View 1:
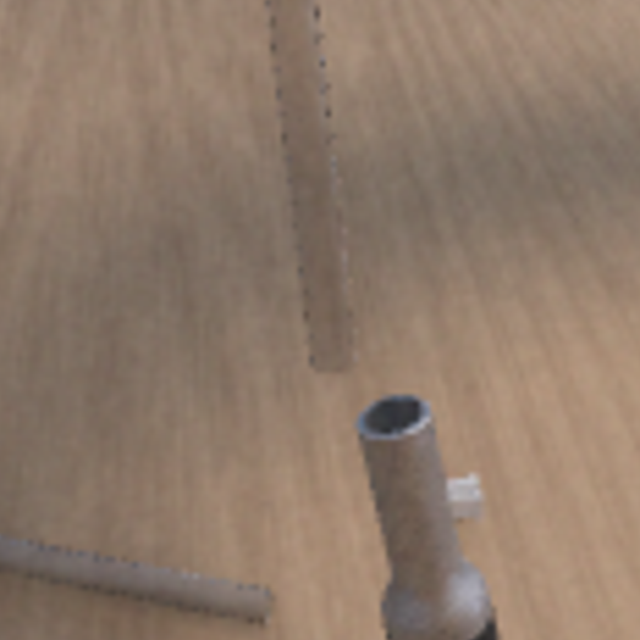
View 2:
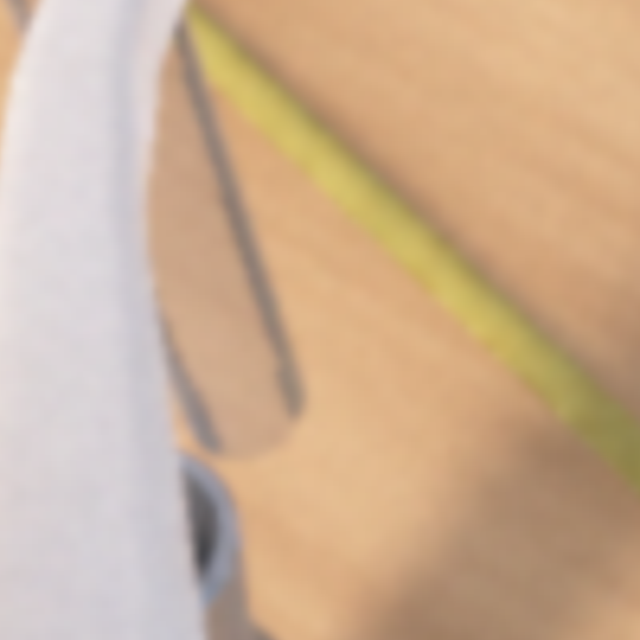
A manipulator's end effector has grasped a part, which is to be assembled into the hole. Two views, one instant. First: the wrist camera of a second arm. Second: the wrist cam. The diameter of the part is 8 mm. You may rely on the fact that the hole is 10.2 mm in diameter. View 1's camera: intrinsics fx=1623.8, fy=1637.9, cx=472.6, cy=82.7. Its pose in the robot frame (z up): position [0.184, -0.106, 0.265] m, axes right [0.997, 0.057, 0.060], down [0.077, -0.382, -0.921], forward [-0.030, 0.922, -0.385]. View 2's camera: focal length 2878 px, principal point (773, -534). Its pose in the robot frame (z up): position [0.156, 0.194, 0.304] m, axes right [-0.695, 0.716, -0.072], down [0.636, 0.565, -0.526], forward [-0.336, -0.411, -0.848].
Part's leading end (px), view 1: (333, 360)
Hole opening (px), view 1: (393, 415)
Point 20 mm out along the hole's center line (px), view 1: (369, 312)
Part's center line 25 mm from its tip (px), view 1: (318, 226)
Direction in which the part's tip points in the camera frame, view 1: [0.07, 0.92, 0.38]
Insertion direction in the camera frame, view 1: [0.17, 0.91, 0.37]
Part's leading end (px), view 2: (244, 399)
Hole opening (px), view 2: (141, 536)
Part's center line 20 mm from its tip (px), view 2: (201, 283)
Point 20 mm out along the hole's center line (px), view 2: (117, 411)
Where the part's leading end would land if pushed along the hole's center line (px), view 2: (252, 468)
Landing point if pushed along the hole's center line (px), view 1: (347, 415)
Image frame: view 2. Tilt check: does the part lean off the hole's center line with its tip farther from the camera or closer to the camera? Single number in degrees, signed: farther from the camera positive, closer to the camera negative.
+3
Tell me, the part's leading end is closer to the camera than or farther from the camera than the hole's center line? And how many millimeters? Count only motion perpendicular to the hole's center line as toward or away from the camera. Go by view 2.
2.9 mm farther
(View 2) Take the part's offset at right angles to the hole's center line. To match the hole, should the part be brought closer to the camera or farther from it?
Closer
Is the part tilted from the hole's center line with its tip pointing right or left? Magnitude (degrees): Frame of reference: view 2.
5° right
